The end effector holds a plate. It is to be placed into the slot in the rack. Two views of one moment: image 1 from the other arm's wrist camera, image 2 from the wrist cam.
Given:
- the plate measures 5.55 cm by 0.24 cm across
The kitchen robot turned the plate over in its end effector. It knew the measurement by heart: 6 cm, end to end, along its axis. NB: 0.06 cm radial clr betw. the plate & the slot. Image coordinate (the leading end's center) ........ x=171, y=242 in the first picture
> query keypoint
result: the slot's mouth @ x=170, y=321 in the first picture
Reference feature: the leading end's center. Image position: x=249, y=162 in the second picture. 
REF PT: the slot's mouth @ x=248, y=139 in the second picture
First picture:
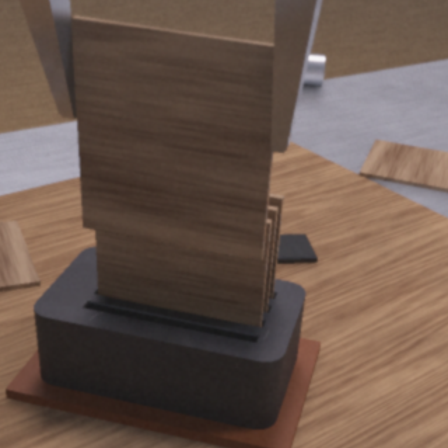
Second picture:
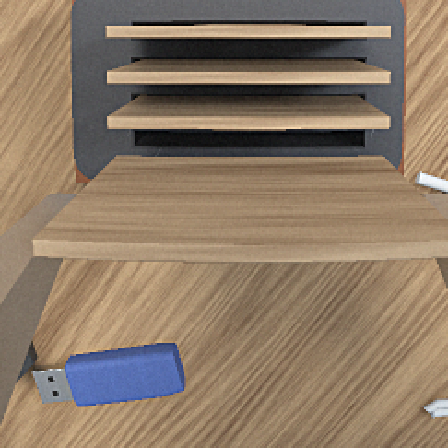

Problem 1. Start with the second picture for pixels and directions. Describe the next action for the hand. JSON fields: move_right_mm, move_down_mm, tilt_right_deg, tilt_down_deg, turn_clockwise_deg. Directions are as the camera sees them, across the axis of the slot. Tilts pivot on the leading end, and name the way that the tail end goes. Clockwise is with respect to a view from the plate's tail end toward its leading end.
{"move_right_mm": -0.2, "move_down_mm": -0.3, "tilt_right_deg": 0, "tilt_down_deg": 0, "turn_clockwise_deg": 0}

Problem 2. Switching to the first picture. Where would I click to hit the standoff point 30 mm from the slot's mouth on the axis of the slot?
x=171, y=237

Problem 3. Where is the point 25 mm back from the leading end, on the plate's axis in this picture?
x=173, y=163

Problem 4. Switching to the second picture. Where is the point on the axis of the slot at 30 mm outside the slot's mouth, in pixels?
x=248, y=162

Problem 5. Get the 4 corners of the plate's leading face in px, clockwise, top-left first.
x=116, y=155, x=382, y=155, x=382, y=166, x=116, y=166

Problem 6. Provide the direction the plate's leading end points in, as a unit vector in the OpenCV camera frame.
[0.00, -0.06, 1.00]

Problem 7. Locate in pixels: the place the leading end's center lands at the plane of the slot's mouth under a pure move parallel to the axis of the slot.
x=249, y=140

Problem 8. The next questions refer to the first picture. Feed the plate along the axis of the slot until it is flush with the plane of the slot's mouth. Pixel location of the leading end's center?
x=170, y=321

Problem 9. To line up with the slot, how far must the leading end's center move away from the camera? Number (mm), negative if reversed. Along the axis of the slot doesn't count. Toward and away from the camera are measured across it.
+0.3
